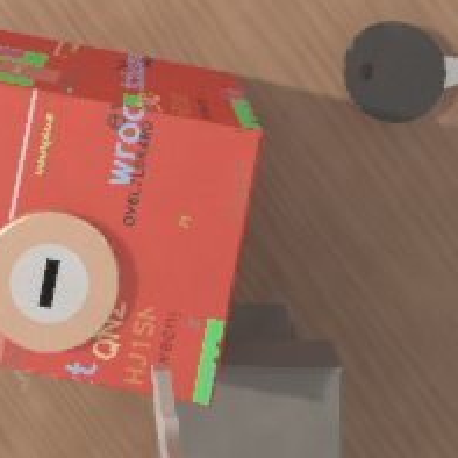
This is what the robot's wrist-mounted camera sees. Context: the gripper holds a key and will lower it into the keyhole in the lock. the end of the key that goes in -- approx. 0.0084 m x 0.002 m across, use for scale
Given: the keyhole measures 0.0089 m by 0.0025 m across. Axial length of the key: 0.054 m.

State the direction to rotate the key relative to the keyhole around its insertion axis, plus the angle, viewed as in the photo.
clockwise, 10.7°
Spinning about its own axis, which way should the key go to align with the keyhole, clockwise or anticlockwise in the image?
It should go clockwise.
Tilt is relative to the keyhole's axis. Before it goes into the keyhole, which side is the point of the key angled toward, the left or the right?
It's angled toward the left.
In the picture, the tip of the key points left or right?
left
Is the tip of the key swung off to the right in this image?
No.
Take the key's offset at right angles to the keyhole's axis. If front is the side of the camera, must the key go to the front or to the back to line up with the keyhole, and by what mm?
To the front, 1 mm.
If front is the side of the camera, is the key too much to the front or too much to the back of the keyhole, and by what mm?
Too much to the back, 1 mm.
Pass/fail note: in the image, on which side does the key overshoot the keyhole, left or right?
Right
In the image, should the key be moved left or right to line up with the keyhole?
Left
